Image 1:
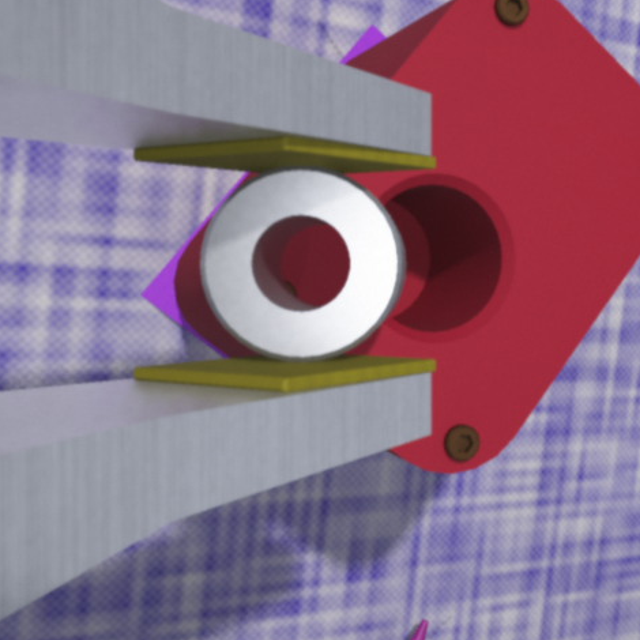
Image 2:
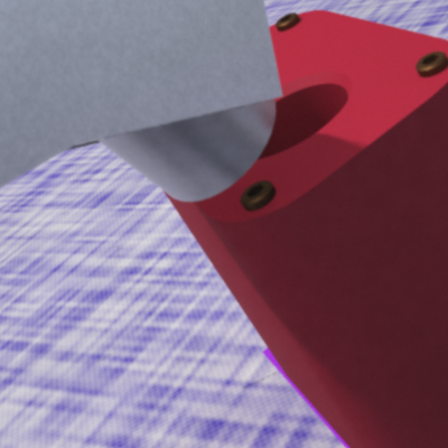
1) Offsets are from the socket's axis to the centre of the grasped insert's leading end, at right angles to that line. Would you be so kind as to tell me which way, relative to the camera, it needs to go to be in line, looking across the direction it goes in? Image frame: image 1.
Away from the camera
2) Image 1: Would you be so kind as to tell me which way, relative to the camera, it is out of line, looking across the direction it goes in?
Toward the camera
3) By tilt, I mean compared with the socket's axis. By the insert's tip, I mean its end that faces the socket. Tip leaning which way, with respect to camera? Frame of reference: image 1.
Away from the camera.
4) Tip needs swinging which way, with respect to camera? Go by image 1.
Toward the camera.
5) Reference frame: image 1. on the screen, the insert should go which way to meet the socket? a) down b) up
b
